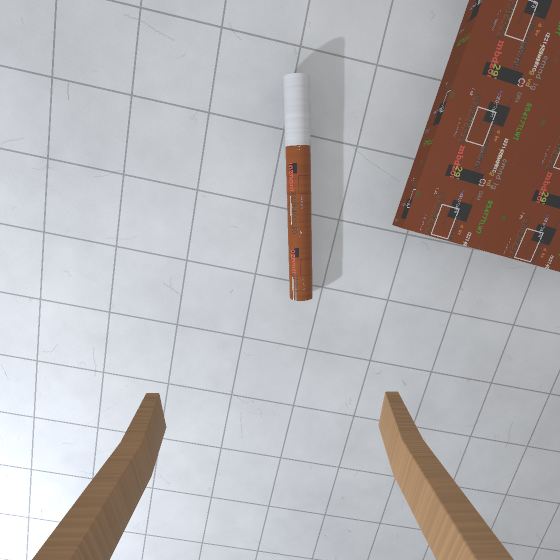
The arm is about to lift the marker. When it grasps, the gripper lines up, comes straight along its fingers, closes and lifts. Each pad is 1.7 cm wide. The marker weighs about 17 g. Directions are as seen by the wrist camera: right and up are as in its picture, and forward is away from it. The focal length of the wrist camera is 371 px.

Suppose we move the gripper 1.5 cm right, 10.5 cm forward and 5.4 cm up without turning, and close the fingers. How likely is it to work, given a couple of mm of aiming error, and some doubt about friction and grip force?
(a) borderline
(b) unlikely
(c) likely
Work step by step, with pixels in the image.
Open fingertips: (239, 267) and (360, 267)
Their height above the table: 2.6 cm
Way in: clear.
Between the pads: nothing. They close 0.8 cm short of it.
Answer: b

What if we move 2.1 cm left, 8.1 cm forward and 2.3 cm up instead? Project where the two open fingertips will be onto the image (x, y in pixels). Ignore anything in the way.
(170, 321) and (306, 320)

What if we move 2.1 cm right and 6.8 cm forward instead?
(241, 365) and (384, 365)

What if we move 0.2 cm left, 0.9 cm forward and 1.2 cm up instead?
(164, 369) and (368, 368)

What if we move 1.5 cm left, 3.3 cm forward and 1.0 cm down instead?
(153, 406) and (327, 405)

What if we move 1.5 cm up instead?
(163, 369) and (381, 368)

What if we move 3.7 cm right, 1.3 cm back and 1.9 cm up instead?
(268, 366) and (509, 365)

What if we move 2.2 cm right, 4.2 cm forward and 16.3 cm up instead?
(238, 26) and (403, 28)
